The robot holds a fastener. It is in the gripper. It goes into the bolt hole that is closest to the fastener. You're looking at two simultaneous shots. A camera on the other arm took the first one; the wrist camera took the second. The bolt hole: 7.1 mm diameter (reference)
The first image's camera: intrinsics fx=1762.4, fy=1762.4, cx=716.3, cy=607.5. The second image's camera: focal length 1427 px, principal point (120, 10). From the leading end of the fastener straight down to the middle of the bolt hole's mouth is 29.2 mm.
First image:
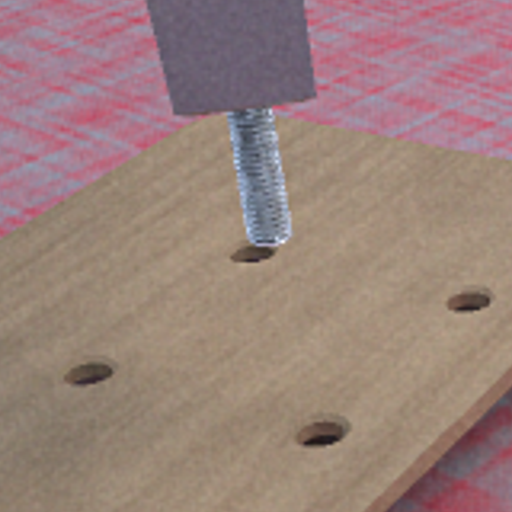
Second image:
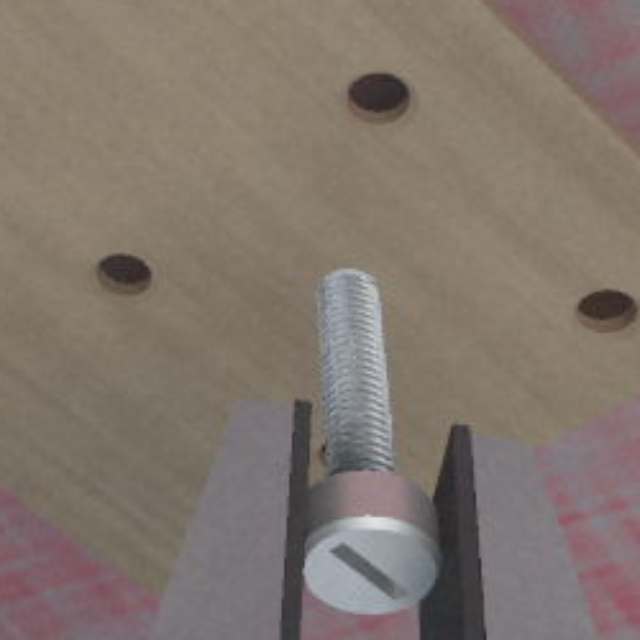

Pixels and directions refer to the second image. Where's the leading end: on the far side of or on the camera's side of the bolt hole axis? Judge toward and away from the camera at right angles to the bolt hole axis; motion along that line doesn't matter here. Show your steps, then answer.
The second image: leading end at (347, 290), bolt hole at (378, 103)
The first image: leading end at (270, 236), bolt hole at (319, 429)
Let g be the gap along the axis, d the offset away from the second image's camera, and s the offset to the right in the second image
s ≈ -3.6 mm
In the second image it looks 17.9 mm out along the axis: 0.58 g + 0.81 d + 0.02 s = 17.9
In the first image it looks 26.5 mm out along the axis: 0.85 g - 0.1 d - 0.52 s = 26.5
Solving: g = 29.1 mm, d = 1.3 mm
=> far side
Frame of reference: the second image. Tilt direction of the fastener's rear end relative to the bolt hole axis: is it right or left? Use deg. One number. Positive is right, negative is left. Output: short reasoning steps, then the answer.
Leading end at (347, 290)
30 mm back along its center line: (367, 550)
If it were straight, that would be at (348, 552)
The difference has a component of 19.5 px right
At about 12.86 px/mm, that's 19.5 / 12.86 = 1.5 mm
Its rear end leans asin(1.5 / 30) = 3° that way, so its leading end points left
=> +3
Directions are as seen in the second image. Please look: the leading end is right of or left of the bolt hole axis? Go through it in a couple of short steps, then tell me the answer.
Leading end at (347, 290), bolt hole at (378, 103)
Gap along the axis ≈ 29.2 mm
Pushed straight in, it lands at (346, 112)
Its miss has a component of 32.4 px left
Scale that way ≈ 8.94 px/mm
Offset = 32.4 / 8.94 = 3.6 mm
=> left
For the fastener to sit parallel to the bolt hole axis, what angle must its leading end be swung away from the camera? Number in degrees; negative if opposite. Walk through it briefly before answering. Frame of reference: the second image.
If it were straight, the fastener would be seen about 43° from end-on
It's seen about 42° from end-on
Its rear end leans 43 - 42 = 1° towards the camera, so its leading end points away from the camera
=> -1
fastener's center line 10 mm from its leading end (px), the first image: (258, 168)
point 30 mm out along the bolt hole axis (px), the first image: (285, 240)
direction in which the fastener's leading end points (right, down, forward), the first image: [-0.02, 0.75, 0.66]
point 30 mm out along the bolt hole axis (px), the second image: (385, 286)
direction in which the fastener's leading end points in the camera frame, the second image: [0.08, -0.52, 0.85]
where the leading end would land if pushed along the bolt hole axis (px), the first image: (304, 419)
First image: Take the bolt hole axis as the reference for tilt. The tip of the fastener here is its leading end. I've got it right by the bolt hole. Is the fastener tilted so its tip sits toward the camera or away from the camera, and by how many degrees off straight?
Tip away from the camera, 3°
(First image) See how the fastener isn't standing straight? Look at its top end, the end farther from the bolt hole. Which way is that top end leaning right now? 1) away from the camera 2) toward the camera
2
